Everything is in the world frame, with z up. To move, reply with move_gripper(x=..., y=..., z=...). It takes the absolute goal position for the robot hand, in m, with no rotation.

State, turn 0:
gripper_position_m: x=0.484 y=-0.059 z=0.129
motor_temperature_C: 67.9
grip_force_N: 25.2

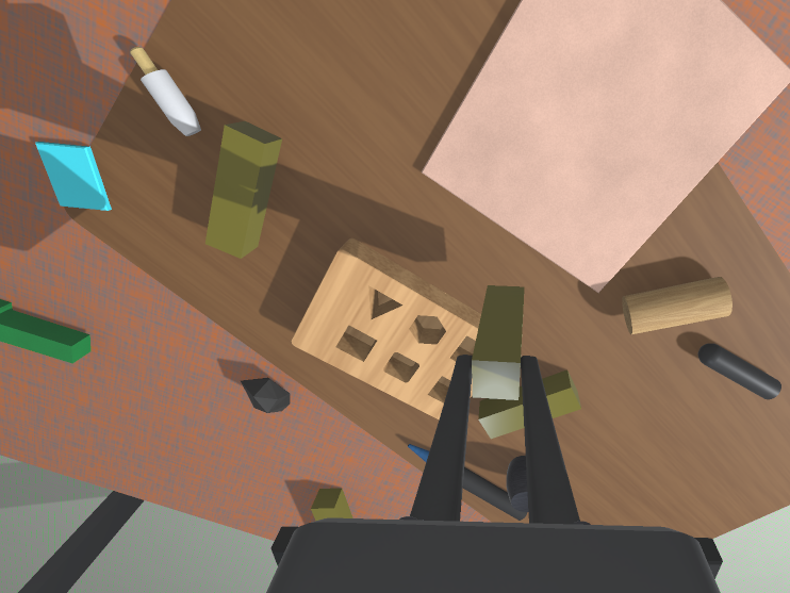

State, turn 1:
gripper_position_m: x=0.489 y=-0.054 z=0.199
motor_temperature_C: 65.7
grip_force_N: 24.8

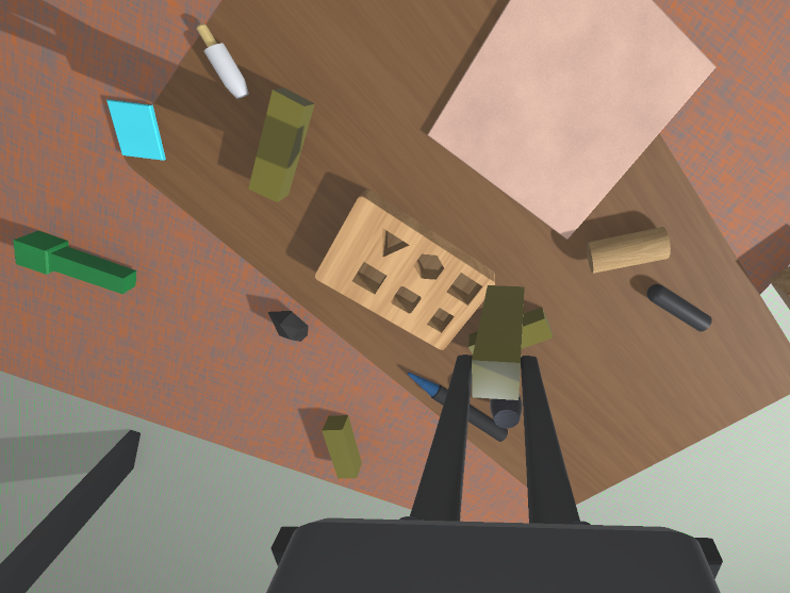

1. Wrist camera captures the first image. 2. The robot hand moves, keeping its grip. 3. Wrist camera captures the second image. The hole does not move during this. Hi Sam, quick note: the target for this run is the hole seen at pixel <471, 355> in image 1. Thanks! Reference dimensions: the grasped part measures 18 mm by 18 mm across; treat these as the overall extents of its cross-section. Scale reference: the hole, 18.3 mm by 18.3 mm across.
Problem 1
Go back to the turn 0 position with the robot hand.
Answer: move_gripper(x=0.484, y=-0.059, z=0.129)
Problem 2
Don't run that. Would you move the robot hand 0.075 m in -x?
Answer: move_gripper(x=0.414, y=-0.054, z=0.199)
